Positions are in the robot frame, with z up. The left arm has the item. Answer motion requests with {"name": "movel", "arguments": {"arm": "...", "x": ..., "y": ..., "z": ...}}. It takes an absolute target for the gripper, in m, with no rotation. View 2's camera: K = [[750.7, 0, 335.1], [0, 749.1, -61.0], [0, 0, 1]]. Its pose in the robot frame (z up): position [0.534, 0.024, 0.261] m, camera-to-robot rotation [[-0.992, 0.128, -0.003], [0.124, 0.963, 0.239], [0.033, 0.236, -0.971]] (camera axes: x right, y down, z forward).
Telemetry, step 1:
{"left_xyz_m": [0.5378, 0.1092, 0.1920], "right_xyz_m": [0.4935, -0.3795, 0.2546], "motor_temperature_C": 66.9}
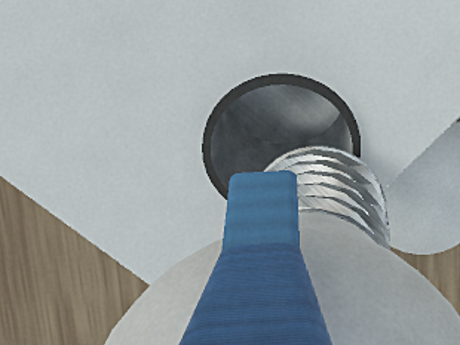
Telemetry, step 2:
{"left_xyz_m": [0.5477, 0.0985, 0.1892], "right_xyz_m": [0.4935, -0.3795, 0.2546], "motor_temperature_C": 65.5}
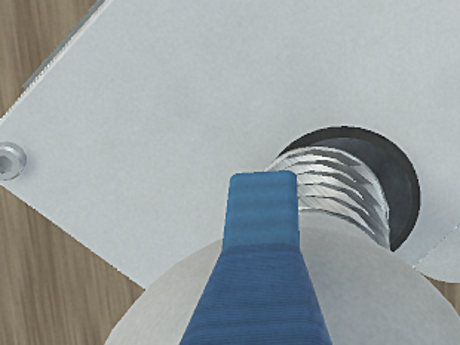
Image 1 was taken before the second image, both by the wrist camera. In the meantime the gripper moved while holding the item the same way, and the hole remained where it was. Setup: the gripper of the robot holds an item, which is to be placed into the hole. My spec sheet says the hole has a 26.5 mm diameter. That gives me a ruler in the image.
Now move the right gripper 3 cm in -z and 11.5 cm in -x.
{"name": "movel", "arguments": {"arm": "right", "x": 0.3785, "y": -0.3795, "z": 0.2246}}
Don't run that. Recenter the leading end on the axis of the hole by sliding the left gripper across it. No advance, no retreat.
{"name": "movel", "arguments": {"arm": "left", "x": 0.5434, "y": 0.0989, "z": 0.1892}}
